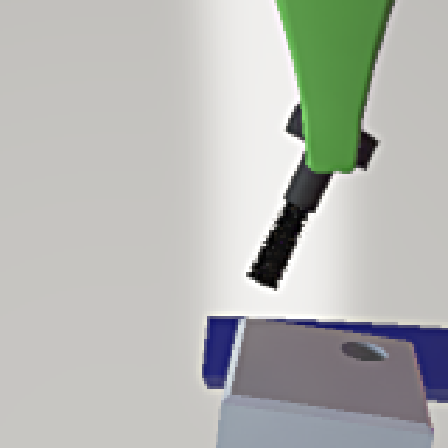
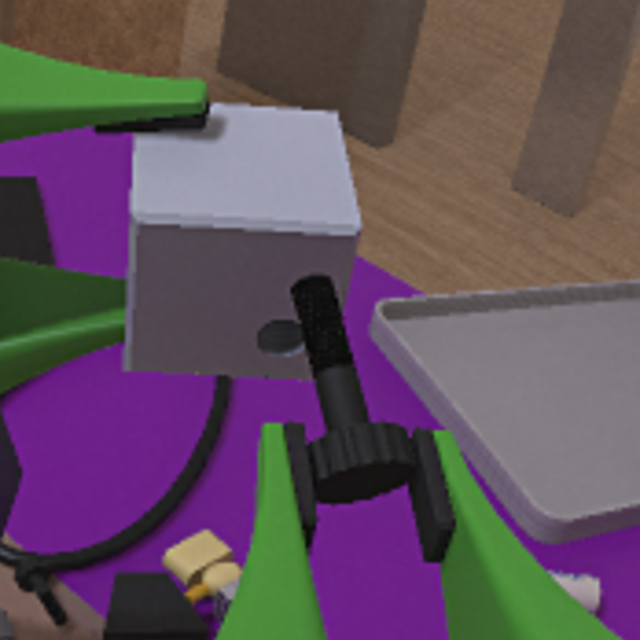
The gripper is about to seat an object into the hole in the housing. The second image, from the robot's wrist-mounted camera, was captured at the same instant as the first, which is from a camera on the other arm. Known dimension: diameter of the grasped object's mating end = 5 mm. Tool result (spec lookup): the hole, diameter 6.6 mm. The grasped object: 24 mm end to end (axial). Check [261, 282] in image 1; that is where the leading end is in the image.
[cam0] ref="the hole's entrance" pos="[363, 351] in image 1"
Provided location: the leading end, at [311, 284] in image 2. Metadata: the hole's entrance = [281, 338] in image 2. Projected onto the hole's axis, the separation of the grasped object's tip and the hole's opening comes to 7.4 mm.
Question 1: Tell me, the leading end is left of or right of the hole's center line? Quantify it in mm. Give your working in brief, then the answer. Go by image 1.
Leading end at [261, 282], hole at [363, 351]
Gap along the axis ≈ 7.4 mm
Pushed straight in, it lands at [255, 333]
Its miss has a component of 110.0 px left
Scale that way ≈ 7.26 px/mm
Offset = 110.0 / 7.26 = 15.2 mm
So: Left, 15.2 mm

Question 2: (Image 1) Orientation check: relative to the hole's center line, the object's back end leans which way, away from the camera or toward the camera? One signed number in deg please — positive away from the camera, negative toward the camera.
13
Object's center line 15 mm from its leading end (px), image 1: [309, 183]
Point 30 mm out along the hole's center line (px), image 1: [398, 135]
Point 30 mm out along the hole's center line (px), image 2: [298, 526]
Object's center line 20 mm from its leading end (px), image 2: [353, 446]
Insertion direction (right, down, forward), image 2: [0.04, -0.74, 0.67]
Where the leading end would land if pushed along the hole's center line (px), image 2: [305, 244]

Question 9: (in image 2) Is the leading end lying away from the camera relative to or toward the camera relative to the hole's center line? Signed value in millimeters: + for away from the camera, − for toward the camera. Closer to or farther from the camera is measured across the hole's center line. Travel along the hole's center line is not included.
-14.5

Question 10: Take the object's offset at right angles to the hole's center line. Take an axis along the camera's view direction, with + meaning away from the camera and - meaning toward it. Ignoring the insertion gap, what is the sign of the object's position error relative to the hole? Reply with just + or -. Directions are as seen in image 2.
-
